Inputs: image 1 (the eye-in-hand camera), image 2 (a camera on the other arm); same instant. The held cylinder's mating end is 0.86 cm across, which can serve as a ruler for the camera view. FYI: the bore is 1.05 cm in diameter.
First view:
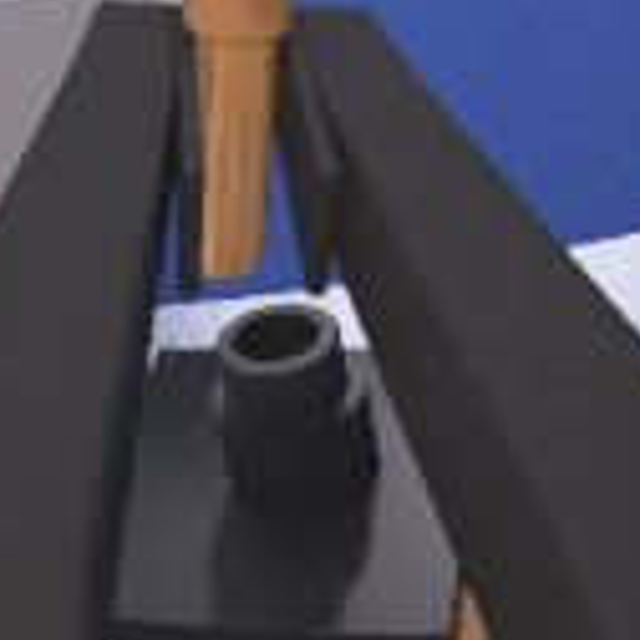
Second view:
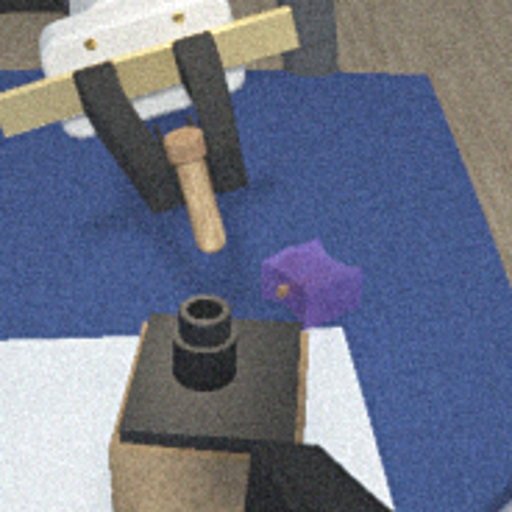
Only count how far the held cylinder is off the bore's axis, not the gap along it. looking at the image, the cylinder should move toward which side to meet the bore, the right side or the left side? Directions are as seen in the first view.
the right side
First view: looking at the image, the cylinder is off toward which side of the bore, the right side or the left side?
the left side
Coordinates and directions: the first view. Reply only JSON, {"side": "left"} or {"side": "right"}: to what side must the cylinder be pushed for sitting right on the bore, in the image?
{"side": "right"}
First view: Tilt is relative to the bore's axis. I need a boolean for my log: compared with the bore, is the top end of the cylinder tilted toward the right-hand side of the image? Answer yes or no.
yes
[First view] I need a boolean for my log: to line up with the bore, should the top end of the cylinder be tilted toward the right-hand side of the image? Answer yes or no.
no
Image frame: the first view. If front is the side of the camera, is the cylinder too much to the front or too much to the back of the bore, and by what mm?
Too much to the front, 7 mm.
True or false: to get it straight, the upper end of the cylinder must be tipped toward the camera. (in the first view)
False
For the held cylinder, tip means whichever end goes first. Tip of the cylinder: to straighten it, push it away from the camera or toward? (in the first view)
Toward
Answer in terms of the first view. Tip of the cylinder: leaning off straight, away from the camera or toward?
Away
